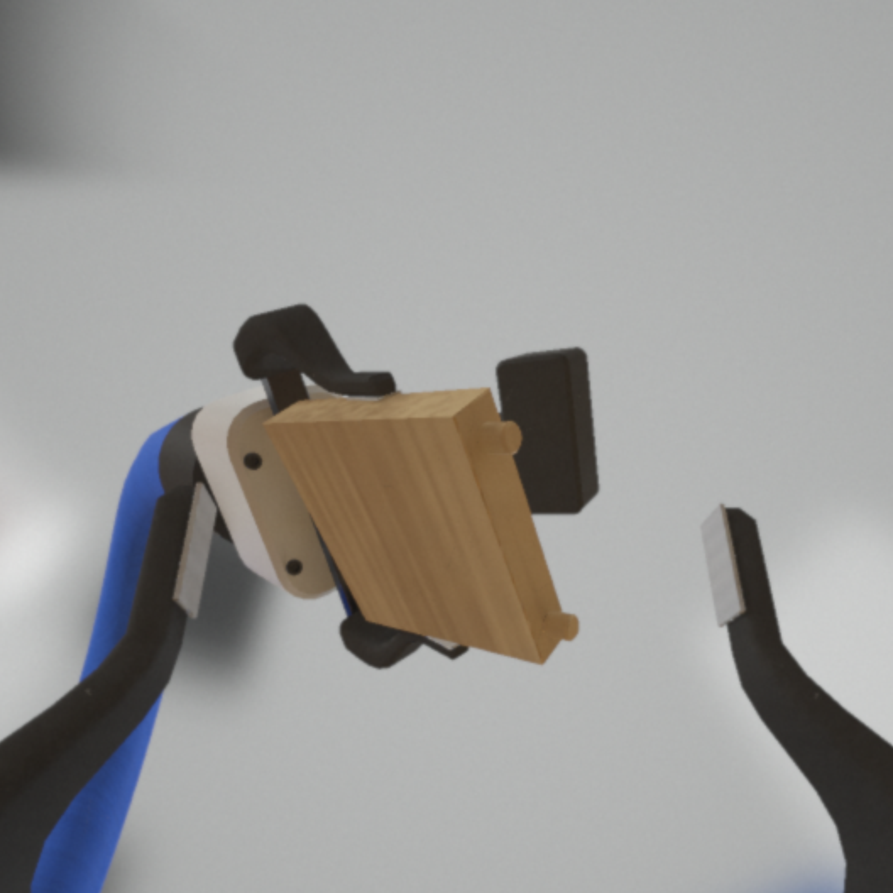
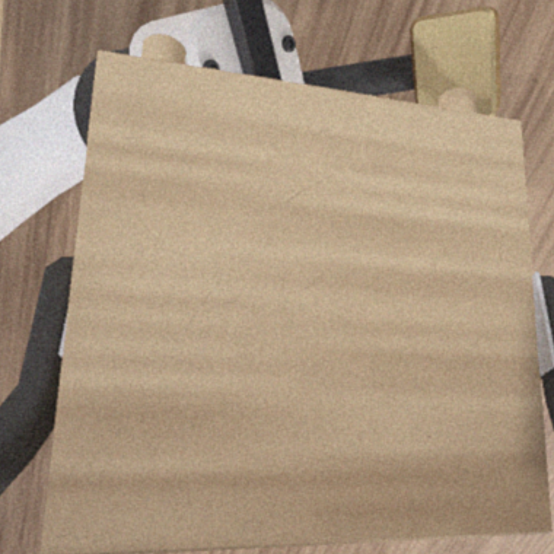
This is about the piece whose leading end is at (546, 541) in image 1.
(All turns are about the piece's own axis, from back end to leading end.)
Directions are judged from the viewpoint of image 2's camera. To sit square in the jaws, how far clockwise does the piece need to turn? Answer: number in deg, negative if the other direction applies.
-9
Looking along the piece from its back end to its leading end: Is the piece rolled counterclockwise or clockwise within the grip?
clockwise
